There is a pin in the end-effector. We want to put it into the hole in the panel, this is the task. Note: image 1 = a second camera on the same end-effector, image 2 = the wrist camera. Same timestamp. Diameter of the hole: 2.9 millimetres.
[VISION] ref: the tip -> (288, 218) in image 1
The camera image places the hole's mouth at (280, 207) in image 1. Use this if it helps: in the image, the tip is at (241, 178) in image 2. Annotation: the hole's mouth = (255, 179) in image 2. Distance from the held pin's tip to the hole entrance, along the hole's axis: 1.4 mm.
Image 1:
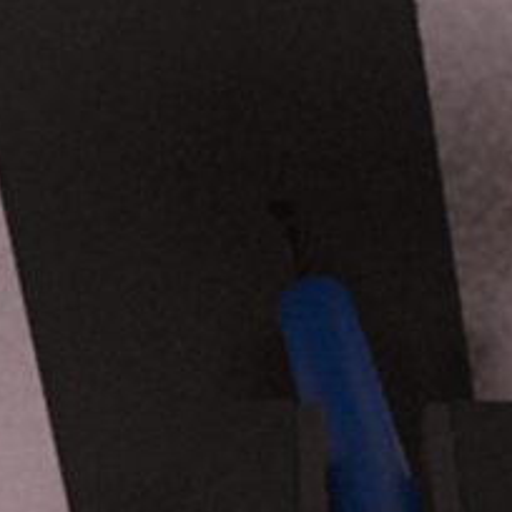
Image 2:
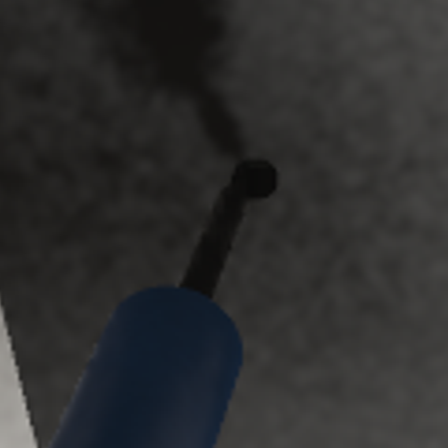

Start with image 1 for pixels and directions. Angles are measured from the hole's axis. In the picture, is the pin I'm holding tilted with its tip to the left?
Yes

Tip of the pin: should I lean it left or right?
Right.

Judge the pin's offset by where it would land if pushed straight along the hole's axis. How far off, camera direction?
1 mm too far from the camera.

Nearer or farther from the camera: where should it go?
nearer

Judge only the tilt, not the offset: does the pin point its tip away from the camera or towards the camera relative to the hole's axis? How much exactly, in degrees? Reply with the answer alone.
0°

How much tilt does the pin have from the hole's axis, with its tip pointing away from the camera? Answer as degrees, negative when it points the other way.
0
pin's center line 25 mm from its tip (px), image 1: (322, 334)
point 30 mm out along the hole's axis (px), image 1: (280, 350)
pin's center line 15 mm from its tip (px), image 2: (193, 298)
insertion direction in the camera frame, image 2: [0.01, -0.37, 0.93]
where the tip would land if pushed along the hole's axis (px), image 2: (242, 169)
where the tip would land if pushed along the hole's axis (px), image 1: (288, 212)
